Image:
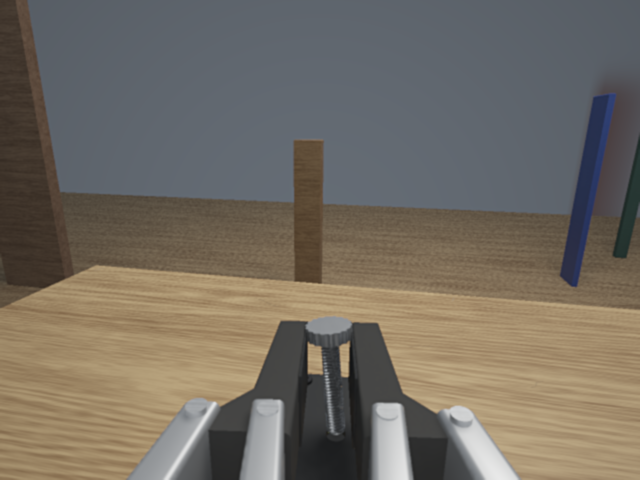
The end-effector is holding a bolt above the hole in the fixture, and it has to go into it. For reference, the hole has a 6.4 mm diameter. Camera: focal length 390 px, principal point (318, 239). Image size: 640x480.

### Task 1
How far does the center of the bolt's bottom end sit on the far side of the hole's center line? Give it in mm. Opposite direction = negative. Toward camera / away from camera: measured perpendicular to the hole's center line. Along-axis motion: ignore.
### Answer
0

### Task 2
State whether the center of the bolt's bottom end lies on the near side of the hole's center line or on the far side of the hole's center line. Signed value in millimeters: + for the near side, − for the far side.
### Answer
0

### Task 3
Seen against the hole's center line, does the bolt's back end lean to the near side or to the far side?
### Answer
far side

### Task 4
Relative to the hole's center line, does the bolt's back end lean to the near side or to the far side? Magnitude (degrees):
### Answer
5.7 deg to the far side

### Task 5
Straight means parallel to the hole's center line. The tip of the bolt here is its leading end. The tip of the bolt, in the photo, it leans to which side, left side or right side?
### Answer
right

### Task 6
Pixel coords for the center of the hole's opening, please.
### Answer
(335, 433)

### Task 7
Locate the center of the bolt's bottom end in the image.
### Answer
(336, 429)

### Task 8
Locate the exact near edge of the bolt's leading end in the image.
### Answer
(335, 435)

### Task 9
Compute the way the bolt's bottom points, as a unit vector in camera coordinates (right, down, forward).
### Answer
[0.07, 0.98, 0.17]

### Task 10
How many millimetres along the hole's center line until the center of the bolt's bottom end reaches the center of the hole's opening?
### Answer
2 mm

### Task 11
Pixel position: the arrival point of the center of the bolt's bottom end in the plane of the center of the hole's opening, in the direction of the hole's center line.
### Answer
(335, 434)

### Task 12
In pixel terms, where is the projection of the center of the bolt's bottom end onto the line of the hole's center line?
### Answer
(335, 429)
